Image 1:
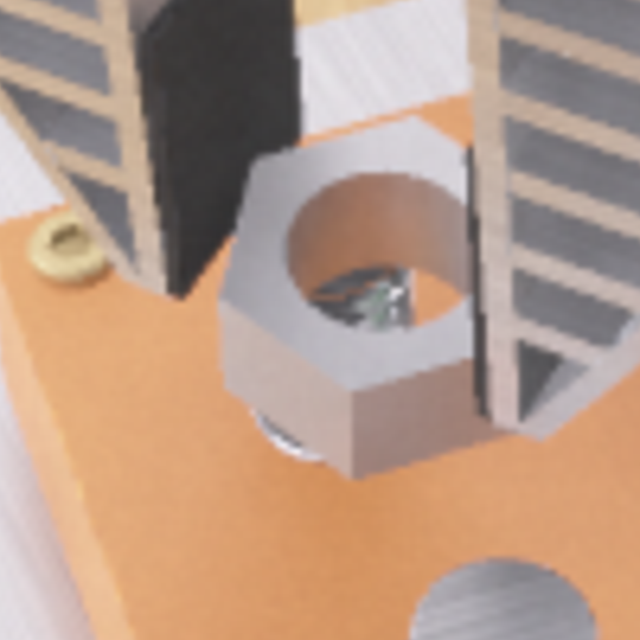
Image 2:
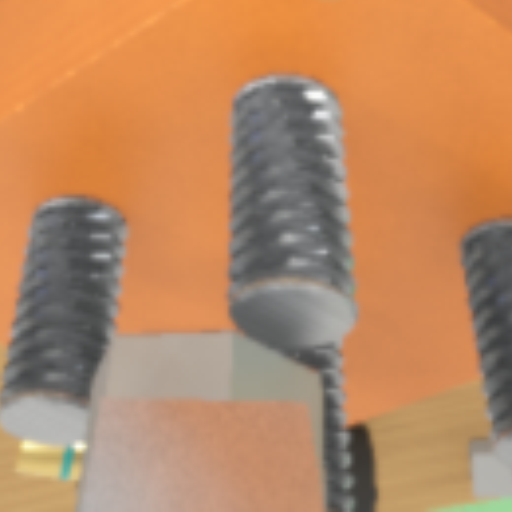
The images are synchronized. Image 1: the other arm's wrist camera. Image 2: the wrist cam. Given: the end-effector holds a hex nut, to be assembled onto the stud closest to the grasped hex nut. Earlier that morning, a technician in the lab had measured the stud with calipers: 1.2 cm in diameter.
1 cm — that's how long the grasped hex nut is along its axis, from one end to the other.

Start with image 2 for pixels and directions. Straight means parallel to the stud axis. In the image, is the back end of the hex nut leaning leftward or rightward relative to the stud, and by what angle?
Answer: Leftward, 2.0°
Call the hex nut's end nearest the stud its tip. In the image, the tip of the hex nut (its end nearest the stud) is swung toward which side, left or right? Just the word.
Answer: right
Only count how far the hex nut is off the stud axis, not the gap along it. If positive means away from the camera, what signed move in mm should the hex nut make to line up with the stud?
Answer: -8.6 mm
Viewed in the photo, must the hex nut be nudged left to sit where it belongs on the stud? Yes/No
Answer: No
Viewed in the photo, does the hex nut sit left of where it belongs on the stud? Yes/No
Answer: Yes
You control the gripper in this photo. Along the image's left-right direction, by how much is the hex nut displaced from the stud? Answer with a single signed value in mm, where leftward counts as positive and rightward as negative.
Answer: +8.0 mm
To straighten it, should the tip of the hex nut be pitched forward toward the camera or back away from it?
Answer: The tip should be pitched back away from the camera.
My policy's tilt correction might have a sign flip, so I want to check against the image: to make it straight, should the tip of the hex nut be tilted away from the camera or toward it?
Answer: The tip should be tilted away from the camera.
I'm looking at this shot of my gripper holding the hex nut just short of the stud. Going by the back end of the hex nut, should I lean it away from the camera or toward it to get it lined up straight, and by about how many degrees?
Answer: Toward the camera, 2.2°
